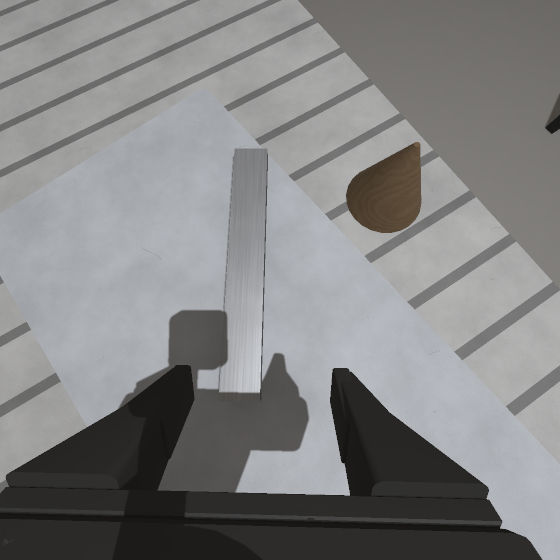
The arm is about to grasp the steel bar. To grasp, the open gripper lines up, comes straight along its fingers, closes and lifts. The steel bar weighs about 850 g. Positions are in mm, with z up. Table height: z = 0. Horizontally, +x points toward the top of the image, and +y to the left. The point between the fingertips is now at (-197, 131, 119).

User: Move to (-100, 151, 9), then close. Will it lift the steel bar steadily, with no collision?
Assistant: Yes.

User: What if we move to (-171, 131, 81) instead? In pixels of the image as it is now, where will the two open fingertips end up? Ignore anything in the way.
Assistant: (215, 332) and (319, 334)
